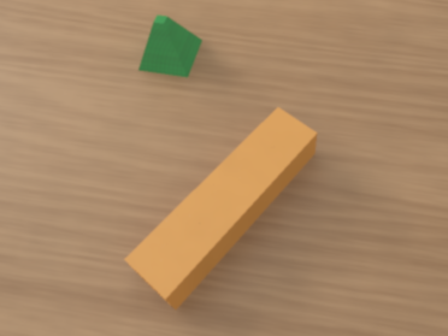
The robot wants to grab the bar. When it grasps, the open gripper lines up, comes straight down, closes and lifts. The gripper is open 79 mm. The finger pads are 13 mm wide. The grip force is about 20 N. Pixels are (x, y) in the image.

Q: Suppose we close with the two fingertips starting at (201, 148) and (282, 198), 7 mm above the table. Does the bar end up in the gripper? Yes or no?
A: Yes
